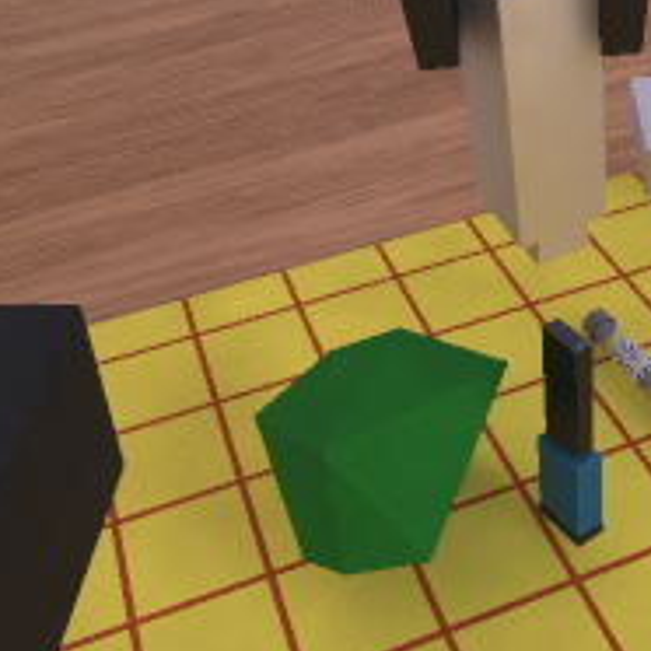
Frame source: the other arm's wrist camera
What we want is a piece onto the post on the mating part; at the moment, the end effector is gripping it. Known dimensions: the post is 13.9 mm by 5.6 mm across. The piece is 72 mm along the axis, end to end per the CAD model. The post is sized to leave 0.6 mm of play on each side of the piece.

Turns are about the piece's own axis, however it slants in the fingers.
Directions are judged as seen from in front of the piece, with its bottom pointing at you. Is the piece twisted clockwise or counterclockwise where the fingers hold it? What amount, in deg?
Clockwise, 25°
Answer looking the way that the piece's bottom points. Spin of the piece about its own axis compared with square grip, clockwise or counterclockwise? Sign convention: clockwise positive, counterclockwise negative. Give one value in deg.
-25
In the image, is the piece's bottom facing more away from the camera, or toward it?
Away
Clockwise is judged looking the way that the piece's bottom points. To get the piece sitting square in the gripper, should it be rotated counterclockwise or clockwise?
Clockwise
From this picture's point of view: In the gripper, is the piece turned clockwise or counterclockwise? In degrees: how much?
Counterclockwise, 25°
